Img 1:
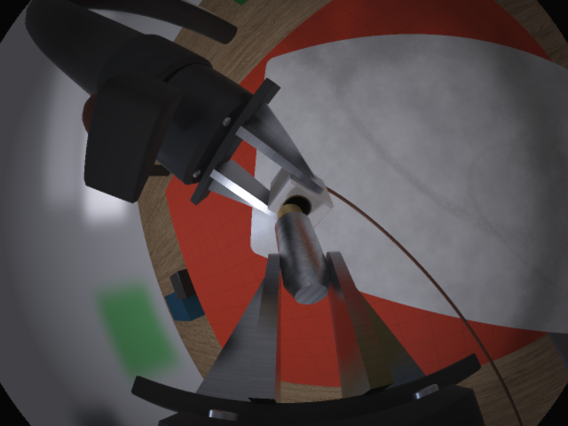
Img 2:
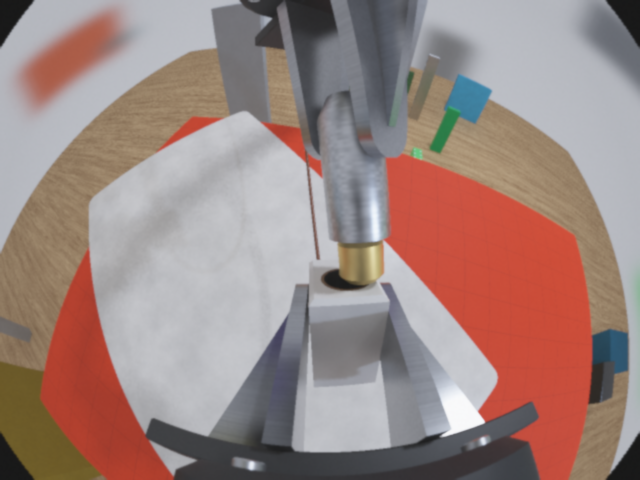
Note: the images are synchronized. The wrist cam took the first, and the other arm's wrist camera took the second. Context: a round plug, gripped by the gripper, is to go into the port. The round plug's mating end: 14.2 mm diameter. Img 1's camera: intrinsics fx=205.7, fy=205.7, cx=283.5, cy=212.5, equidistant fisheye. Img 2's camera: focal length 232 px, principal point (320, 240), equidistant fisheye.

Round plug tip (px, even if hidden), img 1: (289, 213)
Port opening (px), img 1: (297, 207)
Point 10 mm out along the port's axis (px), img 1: (298, 217)
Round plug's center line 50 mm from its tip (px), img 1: (308, 282)
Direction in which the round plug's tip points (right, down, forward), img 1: [-0.12, -0.52, 0.84]
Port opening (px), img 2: (345, 278)
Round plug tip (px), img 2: (362, 278)
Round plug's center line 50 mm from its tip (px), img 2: (348, 116)
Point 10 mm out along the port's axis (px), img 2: (346, 249)
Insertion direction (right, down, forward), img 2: [0.02, 0.95, 0.30]
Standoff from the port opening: 0.8 mm
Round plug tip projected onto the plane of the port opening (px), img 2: (362, 280)
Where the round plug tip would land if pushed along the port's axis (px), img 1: (289, 212)
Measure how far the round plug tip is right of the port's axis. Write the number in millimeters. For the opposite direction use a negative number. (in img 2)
5.2
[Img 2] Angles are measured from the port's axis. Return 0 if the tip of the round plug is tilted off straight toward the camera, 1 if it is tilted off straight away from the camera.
0
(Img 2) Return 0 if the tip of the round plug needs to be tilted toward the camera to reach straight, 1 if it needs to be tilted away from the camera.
1
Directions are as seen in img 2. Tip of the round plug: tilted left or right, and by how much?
Right by 5.3°
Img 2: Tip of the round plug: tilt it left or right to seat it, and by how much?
Left by 5.3°
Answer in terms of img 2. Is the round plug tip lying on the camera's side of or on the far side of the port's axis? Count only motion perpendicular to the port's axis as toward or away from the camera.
Camera's side
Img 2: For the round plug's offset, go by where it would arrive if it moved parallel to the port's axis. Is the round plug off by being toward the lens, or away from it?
Toward the lens, 1.1 mm.
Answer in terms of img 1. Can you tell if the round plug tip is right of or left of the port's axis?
Left
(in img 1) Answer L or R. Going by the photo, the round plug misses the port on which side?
L
